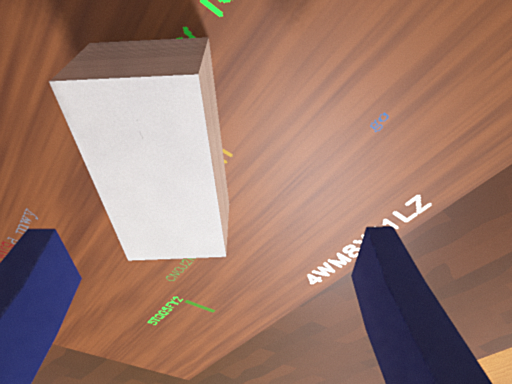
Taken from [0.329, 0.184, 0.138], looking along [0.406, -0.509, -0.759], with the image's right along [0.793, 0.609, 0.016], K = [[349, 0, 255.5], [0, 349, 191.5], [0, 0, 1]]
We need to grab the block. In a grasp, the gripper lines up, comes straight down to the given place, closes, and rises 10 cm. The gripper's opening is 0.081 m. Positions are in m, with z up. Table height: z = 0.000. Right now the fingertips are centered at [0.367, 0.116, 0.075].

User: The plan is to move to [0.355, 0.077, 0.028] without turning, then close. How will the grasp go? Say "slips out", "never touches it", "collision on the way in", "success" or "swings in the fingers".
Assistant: success

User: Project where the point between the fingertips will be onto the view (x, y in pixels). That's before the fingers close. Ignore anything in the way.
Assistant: [148, 204]

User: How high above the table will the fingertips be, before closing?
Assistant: 0.028 m
